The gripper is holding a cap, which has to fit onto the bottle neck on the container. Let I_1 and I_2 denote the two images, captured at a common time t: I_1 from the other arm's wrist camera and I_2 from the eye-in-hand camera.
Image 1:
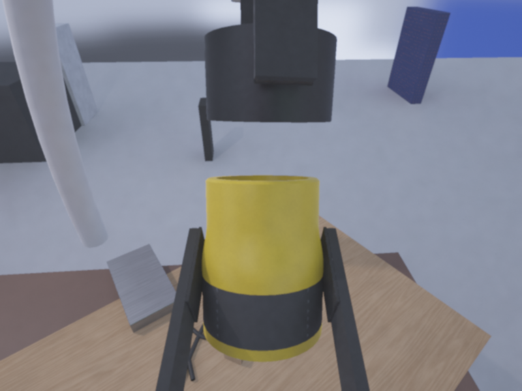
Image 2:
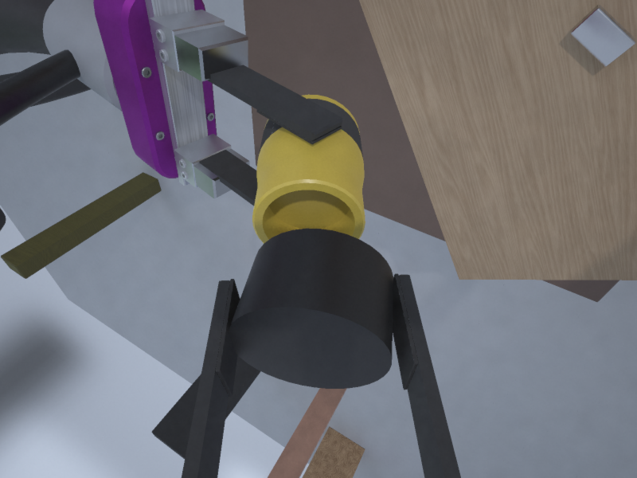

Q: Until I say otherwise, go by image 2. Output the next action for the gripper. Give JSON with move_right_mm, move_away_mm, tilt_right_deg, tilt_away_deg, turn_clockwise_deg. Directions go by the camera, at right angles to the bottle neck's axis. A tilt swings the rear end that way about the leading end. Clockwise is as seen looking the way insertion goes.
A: {"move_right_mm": -5.4, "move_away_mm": -3.2, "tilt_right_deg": 9, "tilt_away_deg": 0, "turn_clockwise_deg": 0}
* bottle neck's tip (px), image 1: (262, 177)
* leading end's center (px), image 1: (269, 120)
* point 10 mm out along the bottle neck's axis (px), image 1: (262, 151)
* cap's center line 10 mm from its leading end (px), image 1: (269, 94)
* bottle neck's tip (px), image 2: (308, 226)
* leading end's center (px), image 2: (322, 277)
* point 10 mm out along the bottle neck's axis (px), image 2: (308, 245)
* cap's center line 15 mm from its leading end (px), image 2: (315, 314)
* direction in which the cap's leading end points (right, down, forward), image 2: [0.15, -0.71, 0.68]
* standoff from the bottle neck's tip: 22 mm
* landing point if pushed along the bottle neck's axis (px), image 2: (322, 232)
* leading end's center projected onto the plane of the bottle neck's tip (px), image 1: (268, 176)
